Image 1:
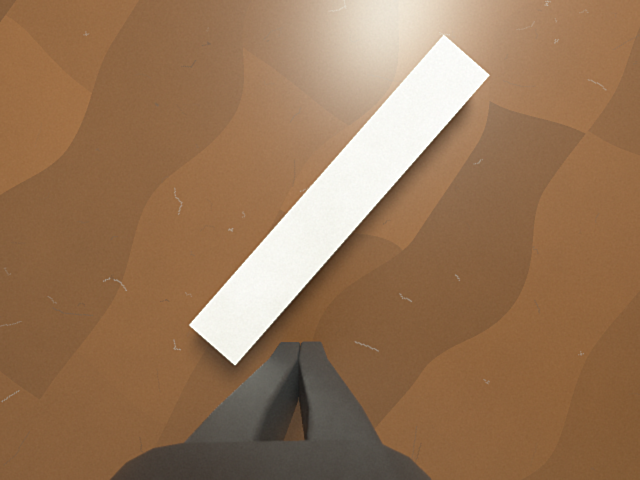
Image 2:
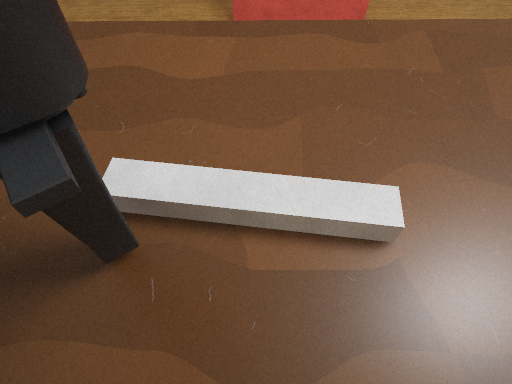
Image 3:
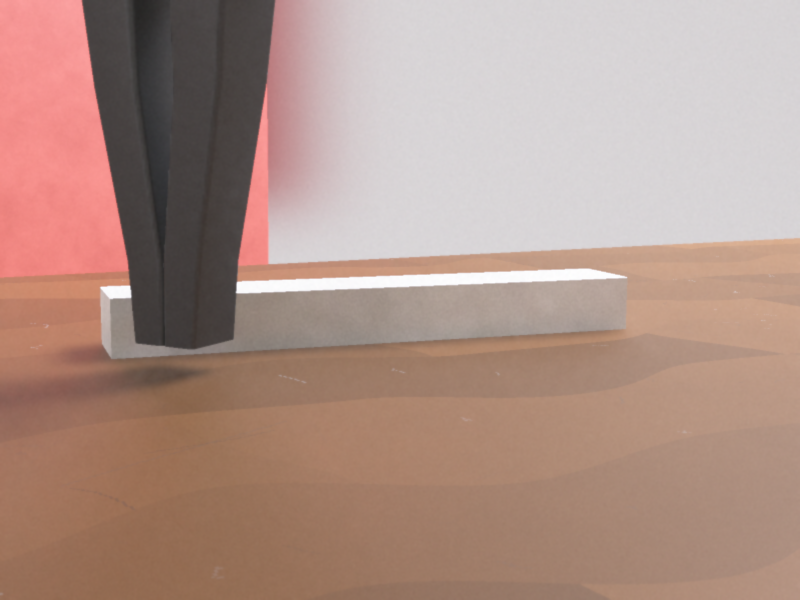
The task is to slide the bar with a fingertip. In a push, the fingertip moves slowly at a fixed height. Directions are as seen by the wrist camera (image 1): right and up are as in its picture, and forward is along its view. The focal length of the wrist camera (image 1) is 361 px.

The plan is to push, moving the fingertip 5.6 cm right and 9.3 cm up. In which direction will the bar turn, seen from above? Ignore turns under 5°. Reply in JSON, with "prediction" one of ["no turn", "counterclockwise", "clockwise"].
{"prediction": "no turn"}
